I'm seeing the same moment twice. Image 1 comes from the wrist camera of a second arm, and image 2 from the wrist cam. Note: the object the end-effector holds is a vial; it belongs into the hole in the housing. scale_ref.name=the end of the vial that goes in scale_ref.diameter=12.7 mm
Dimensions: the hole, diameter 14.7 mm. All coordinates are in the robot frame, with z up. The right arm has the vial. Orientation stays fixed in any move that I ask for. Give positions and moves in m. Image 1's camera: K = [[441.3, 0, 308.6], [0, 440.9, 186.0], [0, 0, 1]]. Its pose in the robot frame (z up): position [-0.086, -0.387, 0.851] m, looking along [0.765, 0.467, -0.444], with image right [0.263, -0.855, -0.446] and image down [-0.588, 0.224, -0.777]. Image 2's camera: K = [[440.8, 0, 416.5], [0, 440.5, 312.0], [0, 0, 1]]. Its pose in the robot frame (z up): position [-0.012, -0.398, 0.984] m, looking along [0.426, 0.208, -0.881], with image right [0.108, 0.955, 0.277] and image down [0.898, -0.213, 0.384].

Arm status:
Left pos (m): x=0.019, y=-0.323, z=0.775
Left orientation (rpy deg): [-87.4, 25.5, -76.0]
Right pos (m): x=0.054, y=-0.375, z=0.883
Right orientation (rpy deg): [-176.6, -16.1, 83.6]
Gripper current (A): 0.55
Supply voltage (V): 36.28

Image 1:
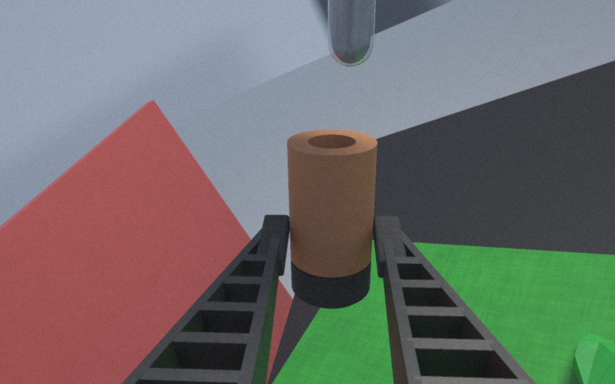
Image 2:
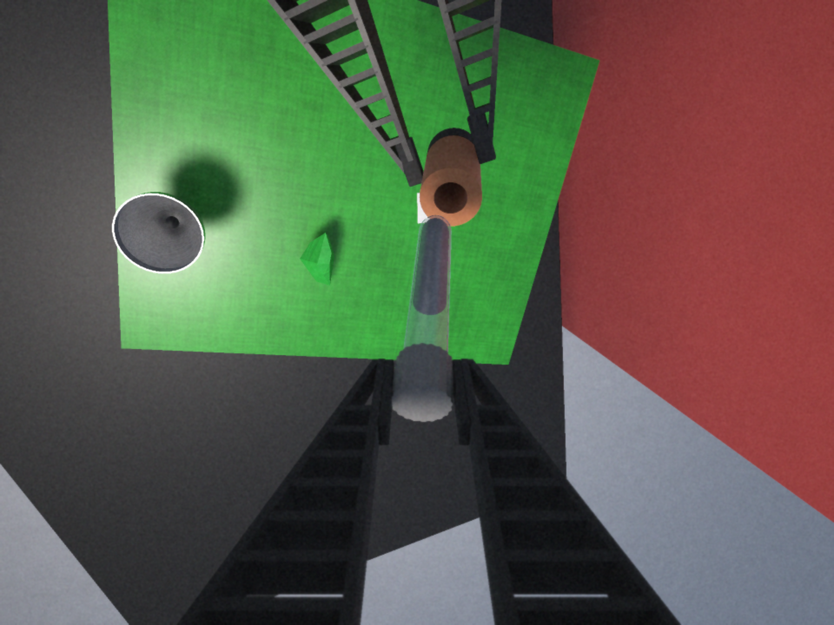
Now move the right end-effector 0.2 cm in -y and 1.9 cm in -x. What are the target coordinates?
x=0.035, y=-0.377, z=0.883

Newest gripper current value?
0.55 A

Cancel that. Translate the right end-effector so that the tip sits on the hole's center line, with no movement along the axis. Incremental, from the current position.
x=0.000, y=0.005, z=0.002
